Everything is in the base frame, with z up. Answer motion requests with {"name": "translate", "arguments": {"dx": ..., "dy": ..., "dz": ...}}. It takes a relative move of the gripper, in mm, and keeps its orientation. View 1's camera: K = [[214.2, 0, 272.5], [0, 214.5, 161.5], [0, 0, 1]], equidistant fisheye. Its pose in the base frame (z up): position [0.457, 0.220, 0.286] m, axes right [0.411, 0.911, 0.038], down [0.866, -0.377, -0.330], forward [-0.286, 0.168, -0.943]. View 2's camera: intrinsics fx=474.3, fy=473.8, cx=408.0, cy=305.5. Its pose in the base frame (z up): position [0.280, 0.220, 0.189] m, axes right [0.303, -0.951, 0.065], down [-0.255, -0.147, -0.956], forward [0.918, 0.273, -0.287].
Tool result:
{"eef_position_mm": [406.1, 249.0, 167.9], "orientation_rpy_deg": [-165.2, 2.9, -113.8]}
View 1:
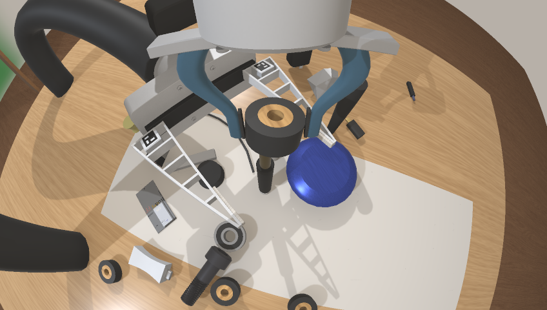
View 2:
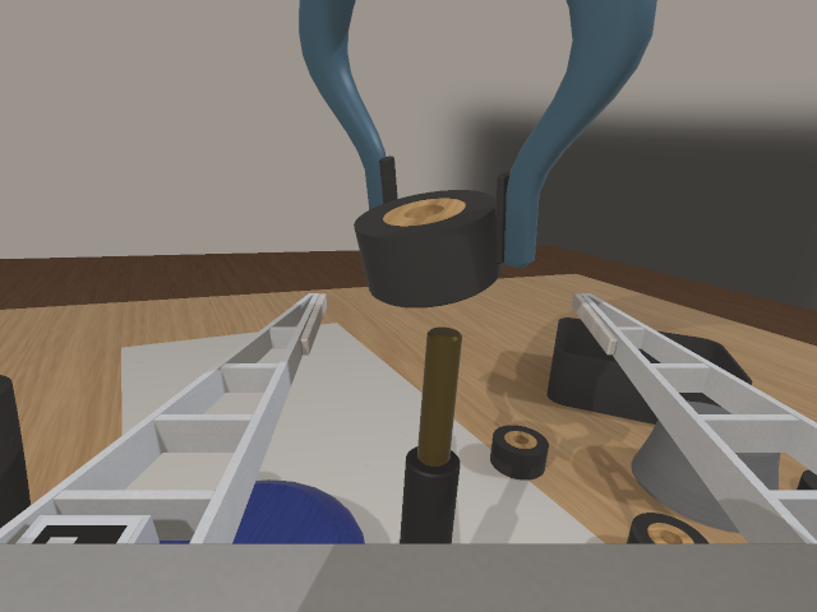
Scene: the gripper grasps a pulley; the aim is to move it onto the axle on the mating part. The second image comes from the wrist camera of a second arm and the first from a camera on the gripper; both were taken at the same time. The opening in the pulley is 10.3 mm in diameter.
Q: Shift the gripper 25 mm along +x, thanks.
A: {"name": "translate", "arguments": {"dx": 25.0, "dy": 0.0, "dz": 0.0}}
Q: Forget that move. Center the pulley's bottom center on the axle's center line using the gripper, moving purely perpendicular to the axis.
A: {"name": "translate", "arguments": {"dx": -1.5, "dy": -4.5, "dz": 0.0}}
